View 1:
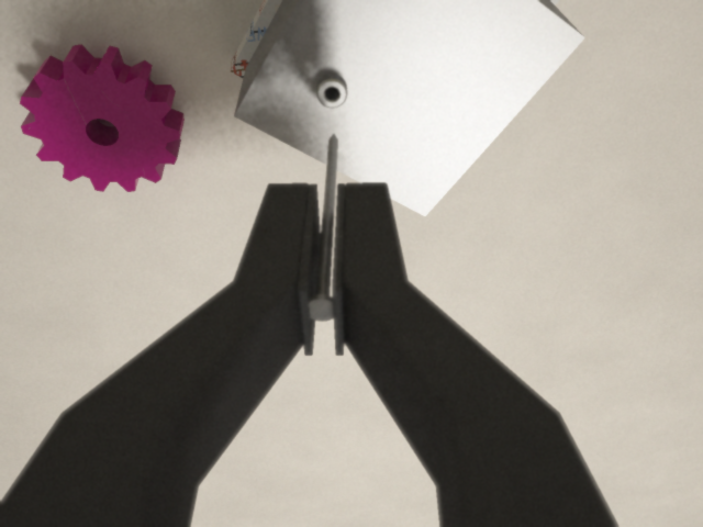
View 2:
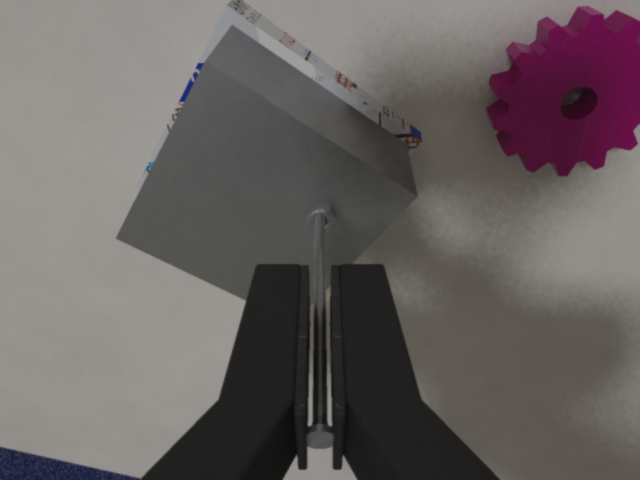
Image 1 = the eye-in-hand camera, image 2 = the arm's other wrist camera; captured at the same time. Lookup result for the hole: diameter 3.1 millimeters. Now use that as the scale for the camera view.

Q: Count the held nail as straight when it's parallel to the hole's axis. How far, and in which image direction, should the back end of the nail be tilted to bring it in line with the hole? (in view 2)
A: 3° to the left
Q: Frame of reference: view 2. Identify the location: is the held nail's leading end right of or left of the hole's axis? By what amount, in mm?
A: left, 0.5 mm
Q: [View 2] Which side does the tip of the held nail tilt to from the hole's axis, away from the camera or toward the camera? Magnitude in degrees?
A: 0°
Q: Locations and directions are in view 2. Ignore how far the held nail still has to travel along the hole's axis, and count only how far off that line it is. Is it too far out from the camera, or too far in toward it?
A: Too far in toward the camera, 6.7 mm.
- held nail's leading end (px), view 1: [333, 133]
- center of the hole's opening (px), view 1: [332, 94]
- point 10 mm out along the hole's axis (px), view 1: [332, 116]
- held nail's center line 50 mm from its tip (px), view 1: [322, 299]
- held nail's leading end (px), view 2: [320, 210]
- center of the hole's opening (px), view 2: [321, 222]
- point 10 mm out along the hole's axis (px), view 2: [319, 249]
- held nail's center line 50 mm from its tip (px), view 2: [320, 424]
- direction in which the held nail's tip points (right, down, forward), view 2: [0.00, -0.63, 0.78]
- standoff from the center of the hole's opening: 4.9 mm
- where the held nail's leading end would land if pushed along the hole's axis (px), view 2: [321, 198]
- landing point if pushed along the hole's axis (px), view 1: [333, 122]
